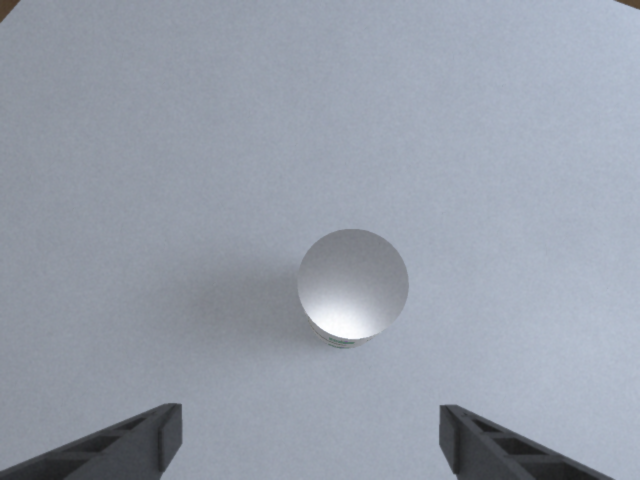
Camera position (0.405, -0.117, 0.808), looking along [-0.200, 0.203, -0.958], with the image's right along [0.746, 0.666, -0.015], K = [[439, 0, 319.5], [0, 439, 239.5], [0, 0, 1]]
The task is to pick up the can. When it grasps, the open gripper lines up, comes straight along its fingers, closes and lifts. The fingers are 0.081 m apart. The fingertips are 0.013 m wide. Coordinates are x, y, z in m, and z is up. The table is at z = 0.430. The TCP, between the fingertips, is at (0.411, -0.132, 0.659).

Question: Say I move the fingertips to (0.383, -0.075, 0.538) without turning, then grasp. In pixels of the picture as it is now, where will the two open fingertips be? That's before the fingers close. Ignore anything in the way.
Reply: (279, 294) and (409, 294)

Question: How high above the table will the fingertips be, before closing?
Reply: 0.108 m

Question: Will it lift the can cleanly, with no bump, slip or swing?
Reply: Yes

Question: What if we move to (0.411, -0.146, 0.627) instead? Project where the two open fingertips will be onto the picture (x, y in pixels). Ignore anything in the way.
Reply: (181, 443) and (394, 445)

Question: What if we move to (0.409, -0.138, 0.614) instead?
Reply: (203, 418) and (399, 419)

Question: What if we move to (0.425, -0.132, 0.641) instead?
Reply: (226, 446) and (458, 447)

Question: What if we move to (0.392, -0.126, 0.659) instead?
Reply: (157, 366) and (404, 366)

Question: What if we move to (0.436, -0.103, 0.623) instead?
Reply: (306, 397) and (510, 398)
